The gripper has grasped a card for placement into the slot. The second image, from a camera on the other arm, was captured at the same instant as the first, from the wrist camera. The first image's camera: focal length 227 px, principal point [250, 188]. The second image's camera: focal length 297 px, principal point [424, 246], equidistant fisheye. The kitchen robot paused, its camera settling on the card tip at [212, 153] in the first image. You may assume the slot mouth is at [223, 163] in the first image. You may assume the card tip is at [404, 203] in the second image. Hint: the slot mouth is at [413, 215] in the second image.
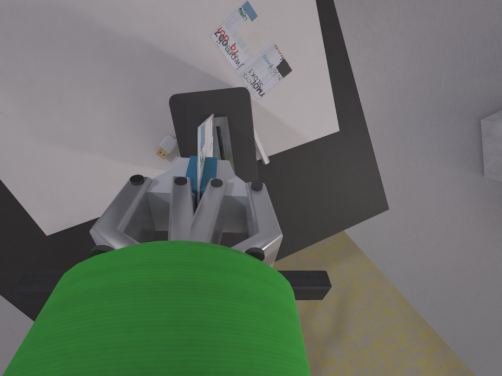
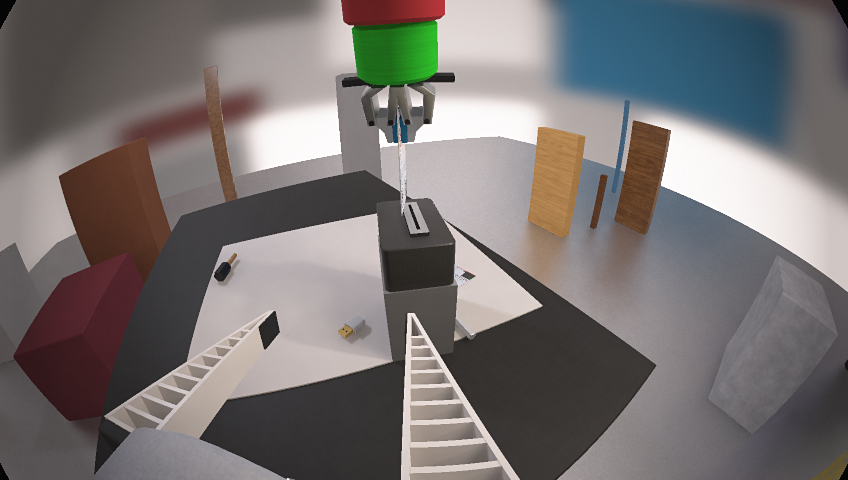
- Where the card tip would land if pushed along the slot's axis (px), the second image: [404, 212]
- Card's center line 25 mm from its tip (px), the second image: [403, 177]
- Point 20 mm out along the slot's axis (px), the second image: [412, 194]
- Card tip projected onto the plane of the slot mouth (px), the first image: [212, 150]

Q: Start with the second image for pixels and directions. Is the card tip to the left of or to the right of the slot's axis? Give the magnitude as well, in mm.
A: Left, 7.9 mm

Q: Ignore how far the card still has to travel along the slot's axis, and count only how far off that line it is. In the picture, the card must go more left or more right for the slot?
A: More right

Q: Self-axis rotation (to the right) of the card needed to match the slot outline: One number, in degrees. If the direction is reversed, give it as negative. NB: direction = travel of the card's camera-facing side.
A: 11.1

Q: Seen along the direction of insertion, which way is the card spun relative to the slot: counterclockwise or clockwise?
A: It's spun clockwise.
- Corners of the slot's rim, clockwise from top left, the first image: [215, 126], [219, 125], [230, 195], [226, 196]
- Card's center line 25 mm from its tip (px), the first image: [209, 161]

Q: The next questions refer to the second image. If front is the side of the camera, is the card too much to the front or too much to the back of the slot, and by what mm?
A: Too much to the back, 9.8 mm.
